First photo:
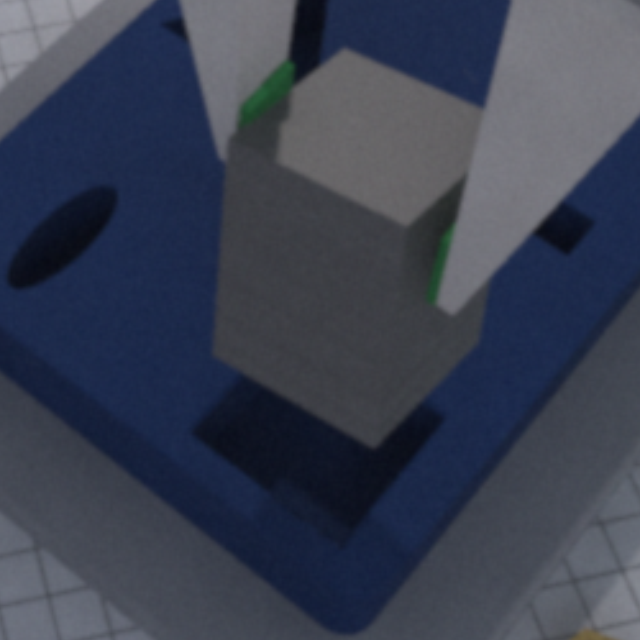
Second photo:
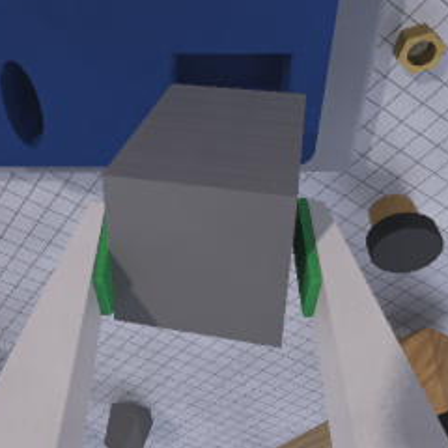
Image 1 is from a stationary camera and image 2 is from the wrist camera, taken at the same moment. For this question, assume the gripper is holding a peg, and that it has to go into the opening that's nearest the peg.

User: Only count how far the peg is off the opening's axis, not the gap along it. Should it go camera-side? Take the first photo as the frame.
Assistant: Yes.
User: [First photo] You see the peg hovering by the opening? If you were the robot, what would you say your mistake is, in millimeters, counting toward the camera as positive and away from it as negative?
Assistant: -3.0 mm
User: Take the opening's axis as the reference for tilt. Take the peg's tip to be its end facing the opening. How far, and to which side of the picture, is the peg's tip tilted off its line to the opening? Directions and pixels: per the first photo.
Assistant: 5° to the right
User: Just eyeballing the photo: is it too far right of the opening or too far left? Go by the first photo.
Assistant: It's too far right.
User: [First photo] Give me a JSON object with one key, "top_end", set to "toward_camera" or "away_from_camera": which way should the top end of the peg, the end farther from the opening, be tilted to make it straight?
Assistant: {"top_end": "toward_camera"}
